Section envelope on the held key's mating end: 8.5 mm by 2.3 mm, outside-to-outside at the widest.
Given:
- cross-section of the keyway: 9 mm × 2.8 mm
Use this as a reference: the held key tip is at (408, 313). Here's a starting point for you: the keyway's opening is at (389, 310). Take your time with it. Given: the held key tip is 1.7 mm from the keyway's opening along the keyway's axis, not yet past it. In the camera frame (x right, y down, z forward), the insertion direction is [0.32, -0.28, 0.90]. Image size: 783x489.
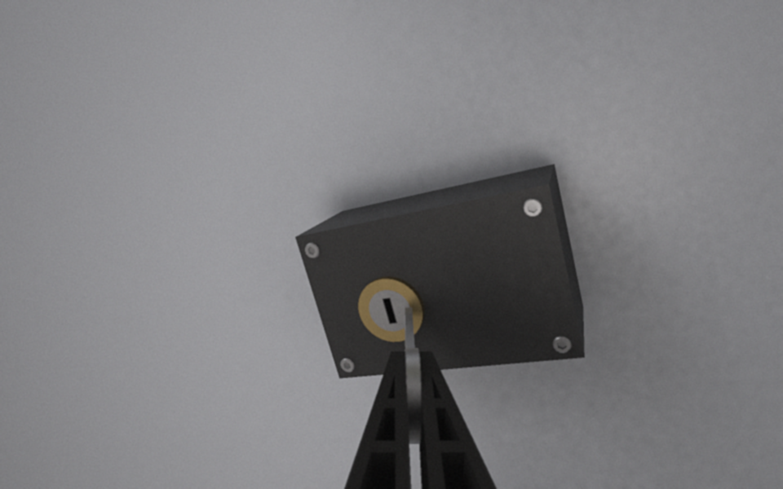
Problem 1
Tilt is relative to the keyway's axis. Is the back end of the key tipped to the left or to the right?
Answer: right
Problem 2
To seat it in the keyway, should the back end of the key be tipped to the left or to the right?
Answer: left
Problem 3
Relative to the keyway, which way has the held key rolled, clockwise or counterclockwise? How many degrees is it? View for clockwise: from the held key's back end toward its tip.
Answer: Clockwise, 17°
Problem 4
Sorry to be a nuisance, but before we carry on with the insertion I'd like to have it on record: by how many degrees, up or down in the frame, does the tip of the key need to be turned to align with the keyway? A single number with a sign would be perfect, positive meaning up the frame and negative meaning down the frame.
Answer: -10°
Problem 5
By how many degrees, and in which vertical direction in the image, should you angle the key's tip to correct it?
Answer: 10° down
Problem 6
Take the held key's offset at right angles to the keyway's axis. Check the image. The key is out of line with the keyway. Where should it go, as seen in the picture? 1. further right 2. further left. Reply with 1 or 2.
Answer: 2
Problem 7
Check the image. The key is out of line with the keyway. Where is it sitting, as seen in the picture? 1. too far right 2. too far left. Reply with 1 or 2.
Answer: 1
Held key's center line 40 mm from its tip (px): (412, 404)
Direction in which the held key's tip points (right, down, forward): [0.00, -0.45, 0.89]
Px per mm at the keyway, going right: 2.9
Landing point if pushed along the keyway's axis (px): (409, 311)
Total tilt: 21°
